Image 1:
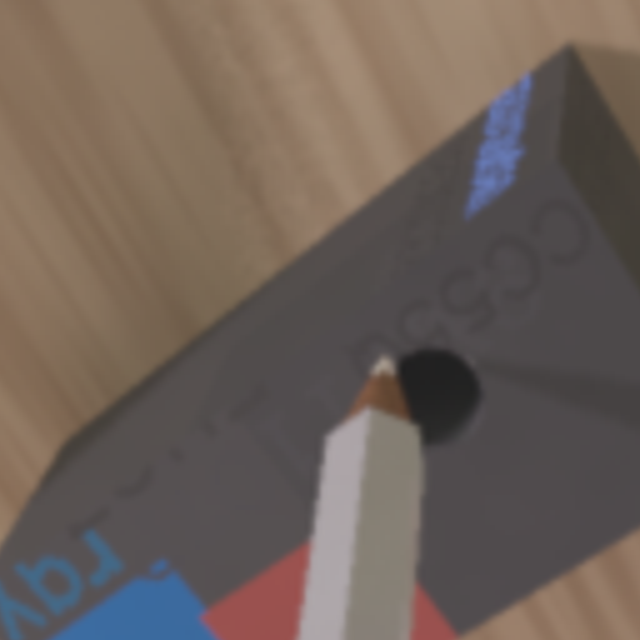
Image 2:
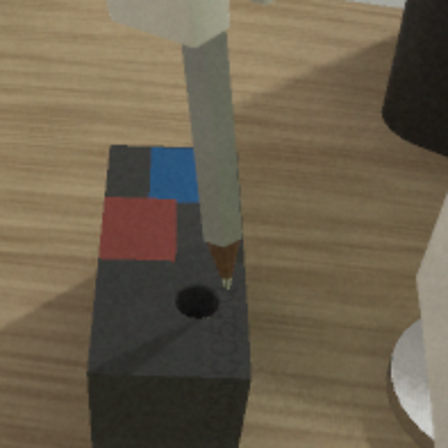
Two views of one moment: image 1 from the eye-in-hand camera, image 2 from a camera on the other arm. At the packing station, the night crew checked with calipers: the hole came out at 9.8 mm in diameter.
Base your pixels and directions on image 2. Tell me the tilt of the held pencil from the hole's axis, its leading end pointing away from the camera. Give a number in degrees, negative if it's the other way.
-2

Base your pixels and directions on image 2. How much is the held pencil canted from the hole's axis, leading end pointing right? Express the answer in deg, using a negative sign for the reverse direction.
8
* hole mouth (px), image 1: [431, 399]
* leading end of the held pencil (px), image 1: [385, 362]
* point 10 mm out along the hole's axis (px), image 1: [422, 438]
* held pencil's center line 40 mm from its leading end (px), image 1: [359, 607]
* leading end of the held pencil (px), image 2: [227, 288]
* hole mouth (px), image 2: [197, 301]
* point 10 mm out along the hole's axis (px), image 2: [199, 270]
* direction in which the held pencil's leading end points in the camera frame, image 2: [0.12, 0.70, 0.71]
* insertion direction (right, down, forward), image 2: [-0.01, 0.67, 0.74]
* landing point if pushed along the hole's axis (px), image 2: [225, 300]
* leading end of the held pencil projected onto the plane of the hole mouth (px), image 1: [390, 347]
